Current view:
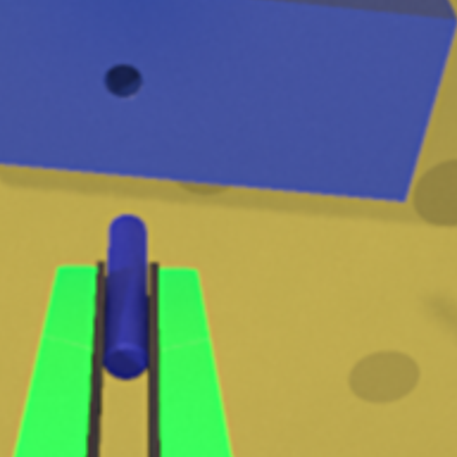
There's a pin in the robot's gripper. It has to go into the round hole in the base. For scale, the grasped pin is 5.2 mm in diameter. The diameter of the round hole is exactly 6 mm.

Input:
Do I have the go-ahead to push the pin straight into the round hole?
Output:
No. Swing the pin's rear end 6° farther from the camera, pivoting on its tip. Move the pin 1.3 mm left. Then guide it straight in.
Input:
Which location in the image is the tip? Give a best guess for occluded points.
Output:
(127, 229)
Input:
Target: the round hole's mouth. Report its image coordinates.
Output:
(123, 82)
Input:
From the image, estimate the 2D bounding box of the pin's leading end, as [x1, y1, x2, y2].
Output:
[112, 215, 143, 242]
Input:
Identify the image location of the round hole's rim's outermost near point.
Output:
(123, 65)
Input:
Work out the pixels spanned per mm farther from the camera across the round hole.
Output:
5.5
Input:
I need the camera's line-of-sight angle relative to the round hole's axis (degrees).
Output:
28°
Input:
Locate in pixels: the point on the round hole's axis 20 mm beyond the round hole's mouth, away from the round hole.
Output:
(121, 145)
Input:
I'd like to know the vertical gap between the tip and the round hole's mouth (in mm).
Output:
42.3 mm
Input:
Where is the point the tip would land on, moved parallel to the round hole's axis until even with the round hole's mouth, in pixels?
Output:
(131, 81)
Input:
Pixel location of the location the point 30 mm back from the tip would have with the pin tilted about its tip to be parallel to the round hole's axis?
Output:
(124, 377)
